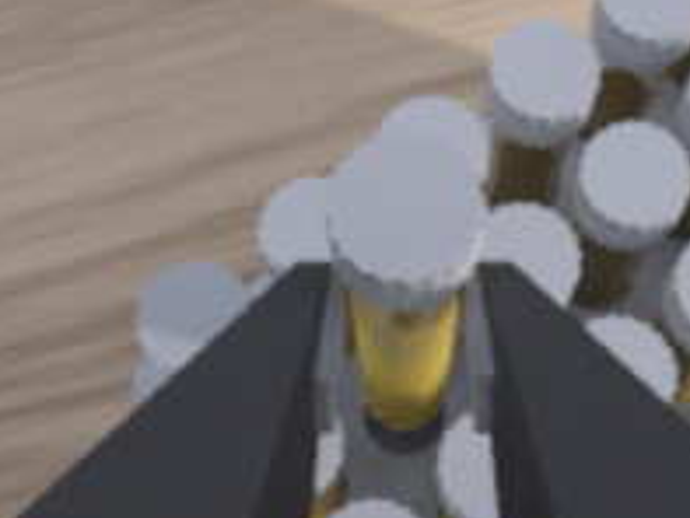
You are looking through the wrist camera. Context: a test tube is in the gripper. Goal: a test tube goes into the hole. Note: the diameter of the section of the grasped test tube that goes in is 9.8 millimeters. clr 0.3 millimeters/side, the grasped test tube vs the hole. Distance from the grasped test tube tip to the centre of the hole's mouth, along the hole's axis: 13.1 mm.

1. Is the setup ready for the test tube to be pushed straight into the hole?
Yes. It's lined up and straight, so push it straight in.
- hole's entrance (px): (404, 413)
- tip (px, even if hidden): (404, 389)
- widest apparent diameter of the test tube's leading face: 74 px
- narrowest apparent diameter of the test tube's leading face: 72 px
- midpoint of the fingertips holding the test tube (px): (404, 281)
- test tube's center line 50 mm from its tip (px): (404, 265)
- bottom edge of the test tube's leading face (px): (404, 426)
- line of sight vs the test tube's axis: 12°
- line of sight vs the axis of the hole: 11°
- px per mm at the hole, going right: 7.9
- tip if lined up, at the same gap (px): (404, 392)
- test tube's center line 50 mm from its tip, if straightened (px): (404, 265)
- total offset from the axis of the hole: 0.03 cm
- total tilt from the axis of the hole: 0°
